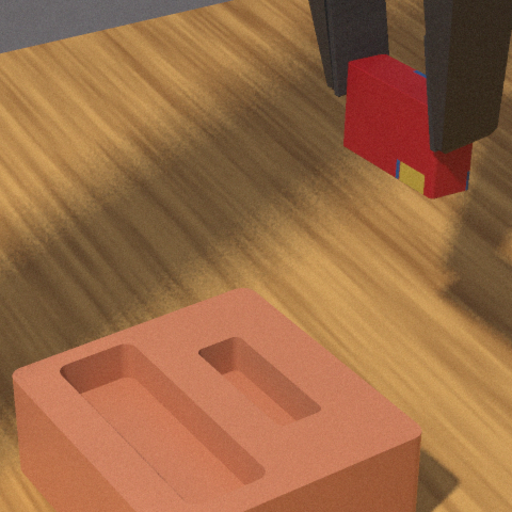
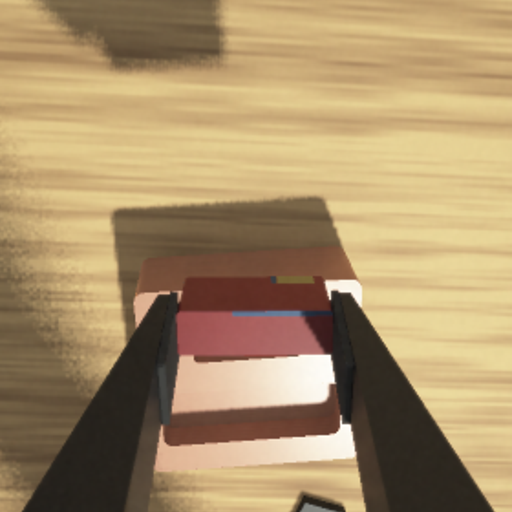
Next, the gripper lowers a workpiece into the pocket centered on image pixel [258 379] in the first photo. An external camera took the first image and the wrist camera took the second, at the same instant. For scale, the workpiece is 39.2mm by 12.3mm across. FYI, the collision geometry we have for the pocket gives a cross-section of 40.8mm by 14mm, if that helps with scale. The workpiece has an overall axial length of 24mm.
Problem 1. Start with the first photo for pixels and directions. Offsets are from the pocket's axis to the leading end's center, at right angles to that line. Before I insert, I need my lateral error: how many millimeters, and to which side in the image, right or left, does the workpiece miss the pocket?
36.2 mm, right
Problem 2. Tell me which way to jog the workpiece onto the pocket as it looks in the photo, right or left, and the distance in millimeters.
Left, 36.2 millimeters
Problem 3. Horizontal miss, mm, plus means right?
36.2 mm
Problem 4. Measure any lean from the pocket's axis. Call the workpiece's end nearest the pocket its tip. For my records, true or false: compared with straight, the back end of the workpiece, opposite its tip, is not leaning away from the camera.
False
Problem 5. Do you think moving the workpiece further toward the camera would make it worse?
No
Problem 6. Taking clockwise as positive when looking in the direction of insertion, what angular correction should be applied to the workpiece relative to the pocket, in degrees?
-2°
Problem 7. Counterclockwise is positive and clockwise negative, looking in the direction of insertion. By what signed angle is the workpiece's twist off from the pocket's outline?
-2°
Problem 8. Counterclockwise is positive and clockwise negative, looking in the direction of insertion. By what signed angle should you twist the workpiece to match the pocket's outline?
+2°
